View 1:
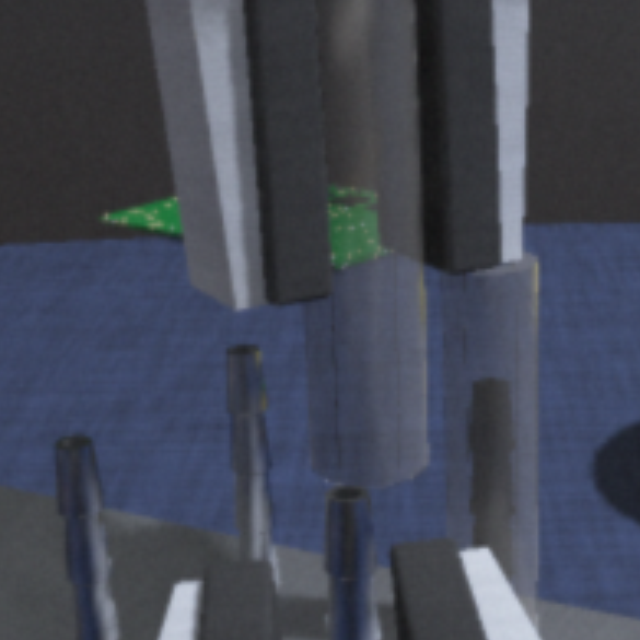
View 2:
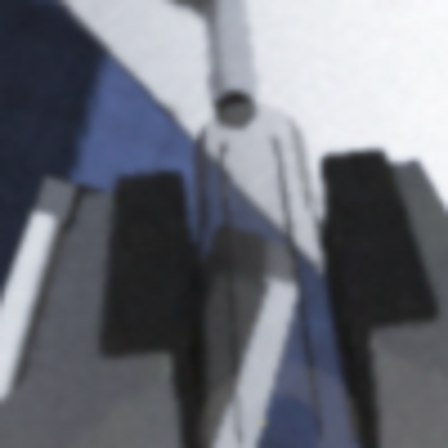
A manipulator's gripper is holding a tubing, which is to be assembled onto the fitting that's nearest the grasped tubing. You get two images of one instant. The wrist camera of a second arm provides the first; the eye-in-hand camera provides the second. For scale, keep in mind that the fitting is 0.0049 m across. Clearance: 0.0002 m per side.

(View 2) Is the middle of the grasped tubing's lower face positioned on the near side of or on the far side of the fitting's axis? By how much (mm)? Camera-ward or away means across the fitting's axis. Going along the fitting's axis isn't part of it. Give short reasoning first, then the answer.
View 2: leading end at (250, 154), fitting at (235, 110)
View 1: leading end at (369, 465), fitting at (347, 493)
Let g be the gap along the axis, d the offset away from view 2's camera, and s the offset to the right in view 2
s ≈ 0.9 mm
In view 2 it looks 3.8 mm out along the axis: 0.36 g + 0.93 d - 0.01 s = 3.8
In view 1 it looks 2.3 mm out along the axis: 0.92 g - 0.36 d + 0.17 s = 2.3
Solving: g = 3.4 mm, d = 2.8 mm
=> far side, 2.8 mm
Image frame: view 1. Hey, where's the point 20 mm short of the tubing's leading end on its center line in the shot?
(361, 237)
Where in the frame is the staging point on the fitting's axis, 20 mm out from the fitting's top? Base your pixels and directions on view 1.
(336, 272)
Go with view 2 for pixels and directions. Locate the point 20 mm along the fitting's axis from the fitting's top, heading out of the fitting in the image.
(244, 205)
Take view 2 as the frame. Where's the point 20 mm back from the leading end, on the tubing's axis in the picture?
(262, 262)
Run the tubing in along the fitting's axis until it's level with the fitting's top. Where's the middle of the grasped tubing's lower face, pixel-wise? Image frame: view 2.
(248, 138)
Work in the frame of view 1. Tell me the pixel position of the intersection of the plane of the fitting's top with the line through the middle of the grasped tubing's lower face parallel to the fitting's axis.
(370, 502)
